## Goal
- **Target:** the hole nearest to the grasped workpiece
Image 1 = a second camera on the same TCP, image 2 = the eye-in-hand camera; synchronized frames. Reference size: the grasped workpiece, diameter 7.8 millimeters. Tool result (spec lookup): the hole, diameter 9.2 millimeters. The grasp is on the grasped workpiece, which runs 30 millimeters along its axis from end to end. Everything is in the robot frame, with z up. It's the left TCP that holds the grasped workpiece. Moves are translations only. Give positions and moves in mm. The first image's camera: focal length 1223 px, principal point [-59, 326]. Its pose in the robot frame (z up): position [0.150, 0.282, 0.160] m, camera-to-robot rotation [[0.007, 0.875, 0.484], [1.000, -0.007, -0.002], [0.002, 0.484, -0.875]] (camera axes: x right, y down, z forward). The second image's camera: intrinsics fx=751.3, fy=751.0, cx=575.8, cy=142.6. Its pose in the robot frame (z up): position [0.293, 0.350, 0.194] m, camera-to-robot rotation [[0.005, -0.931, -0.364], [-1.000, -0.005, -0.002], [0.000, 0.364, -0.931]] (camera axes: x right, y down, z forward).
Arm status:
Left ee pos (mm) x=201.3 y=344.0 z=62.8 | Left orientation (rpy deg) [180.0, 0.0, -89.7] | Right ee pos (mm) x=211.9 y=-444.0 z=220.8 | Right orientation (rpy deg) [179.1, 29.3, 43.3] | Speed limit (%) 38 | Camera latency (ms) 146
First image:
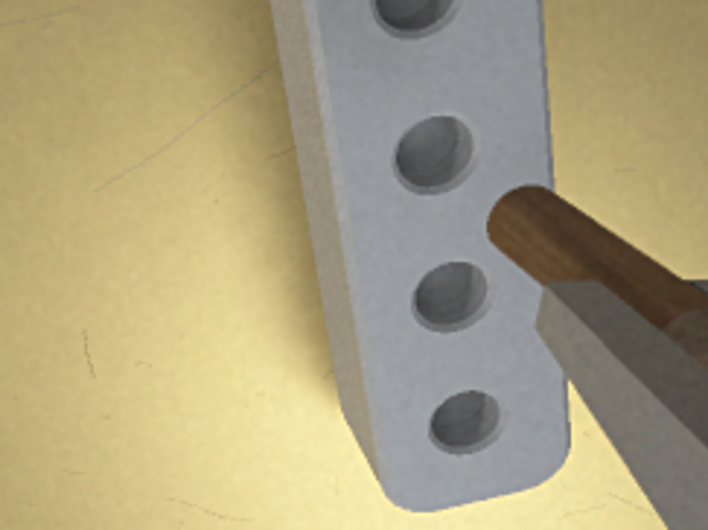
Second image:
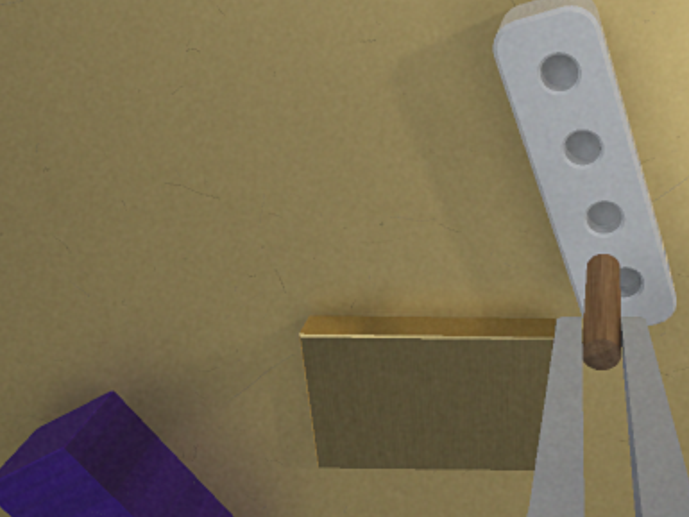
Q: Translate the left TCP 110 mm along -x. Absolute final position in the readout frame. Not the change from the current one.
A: x=91.3 y=344.0 z=62.8
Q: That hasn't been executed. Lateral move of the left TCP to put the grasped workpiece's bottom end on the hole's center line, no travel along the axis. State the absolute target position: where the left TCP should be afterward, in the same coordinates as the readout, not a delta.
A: x=202.5 y=343.1 z=62.8
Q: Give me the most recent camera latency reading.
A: 146 ms
